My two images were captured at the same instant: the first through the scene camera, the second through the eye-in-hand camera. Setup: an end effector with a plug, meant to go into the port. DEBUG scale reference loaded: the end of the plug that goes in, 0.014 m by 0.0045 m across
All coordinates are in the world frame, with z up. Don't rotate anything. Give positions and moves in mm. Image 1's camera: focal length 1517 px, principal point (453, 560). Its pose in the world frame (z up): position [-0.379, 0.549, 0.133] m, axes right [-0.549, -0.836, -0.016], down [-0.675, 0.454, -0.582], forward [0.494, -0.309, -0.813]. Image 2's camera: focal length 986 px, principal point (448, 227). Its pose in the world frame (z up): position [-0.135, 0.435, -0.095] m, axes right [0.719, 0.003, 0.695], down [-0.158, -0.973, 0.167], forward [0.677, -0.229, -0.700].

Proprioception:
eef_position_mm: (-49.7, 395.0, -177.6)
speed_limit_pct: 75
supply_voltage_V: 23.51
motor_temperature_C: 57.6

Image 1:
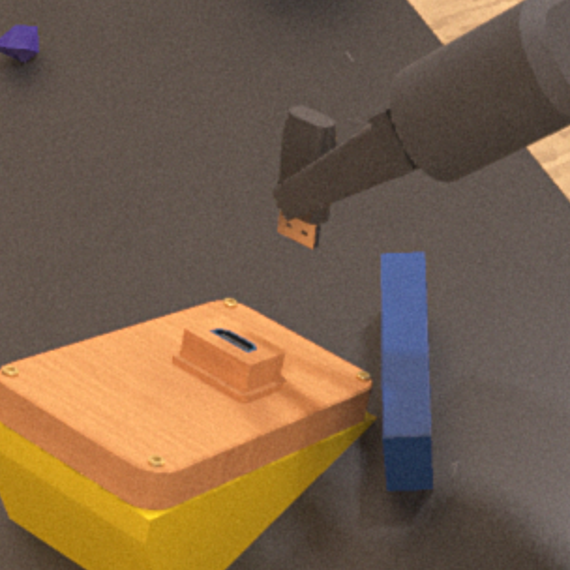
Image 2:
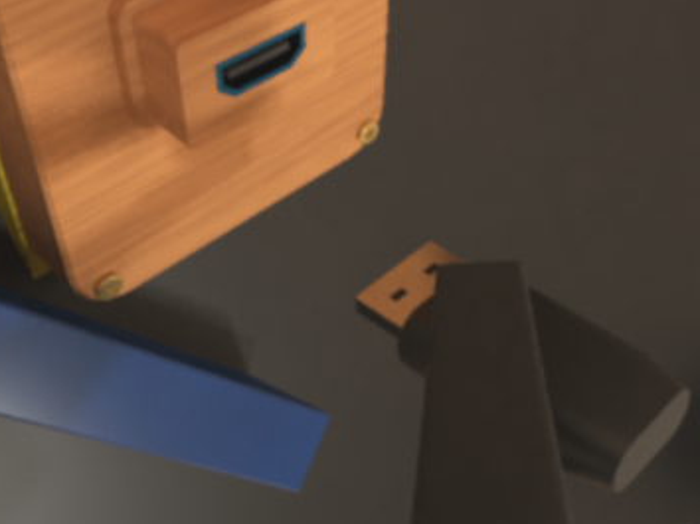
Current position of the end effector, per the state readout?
(-49.7, 395.0, -177.6)
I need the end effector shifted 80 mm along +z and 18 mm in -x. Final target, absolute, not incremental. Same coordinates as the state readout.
(-67.7, 395.0, -97.6)
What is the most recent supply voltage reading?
23.51 V
